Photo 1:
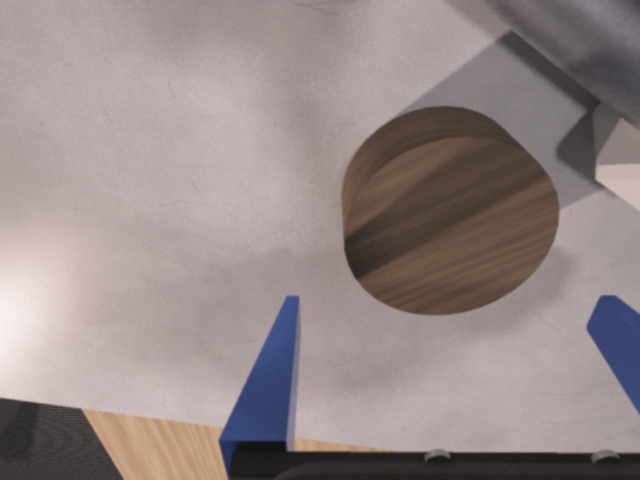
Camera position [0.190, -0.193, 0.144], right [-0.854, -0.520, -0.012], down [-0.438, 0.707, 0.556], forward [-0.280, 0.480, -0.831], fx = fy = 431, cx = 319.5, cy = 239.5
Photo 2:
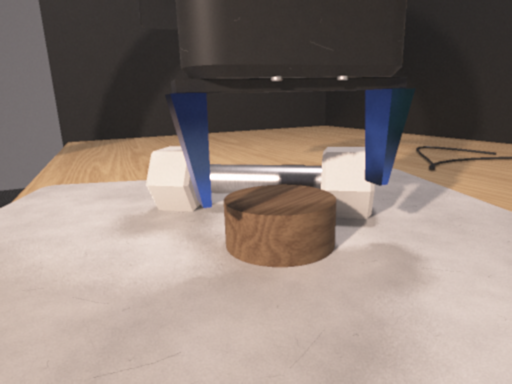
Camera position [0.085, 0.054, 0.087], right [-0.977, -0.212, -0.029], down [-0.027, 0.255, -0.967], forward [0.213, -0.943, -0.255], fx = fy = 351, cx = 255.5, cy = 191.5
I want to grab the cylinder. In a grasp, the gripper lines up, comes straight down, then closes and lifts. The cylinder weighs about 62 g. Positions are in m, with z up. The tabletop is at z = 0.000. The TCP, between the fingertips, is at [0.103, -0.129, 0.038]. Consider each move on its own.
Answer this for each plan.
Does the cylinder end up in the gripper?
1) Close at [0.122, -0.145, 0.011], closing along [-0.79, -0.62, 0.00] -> Yes.
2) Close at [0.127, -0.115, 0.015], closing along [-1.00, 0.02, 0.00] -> No.
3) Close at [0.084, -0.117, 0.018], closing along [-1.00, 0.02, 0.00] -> No.
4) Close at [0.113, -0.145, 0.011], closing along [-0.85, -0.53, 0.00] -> Yes.
